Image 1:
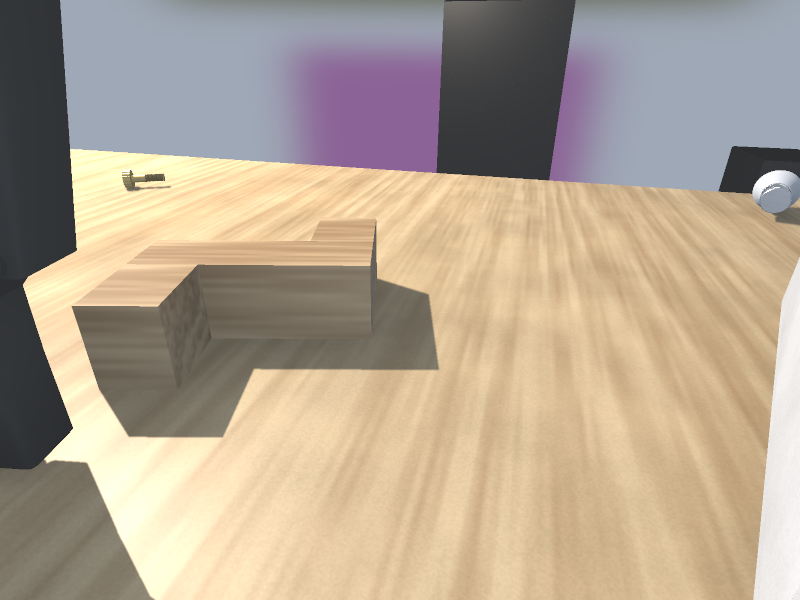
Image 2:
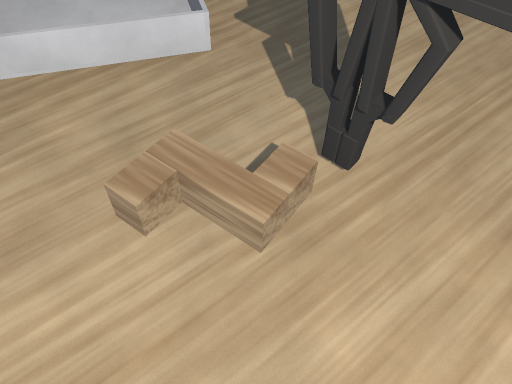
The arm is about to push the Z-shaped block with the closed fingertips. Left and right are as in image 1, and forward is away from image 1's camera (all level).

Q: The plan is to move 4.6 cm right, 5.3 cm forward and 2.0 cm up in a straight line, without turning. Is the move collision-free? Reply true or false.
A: false
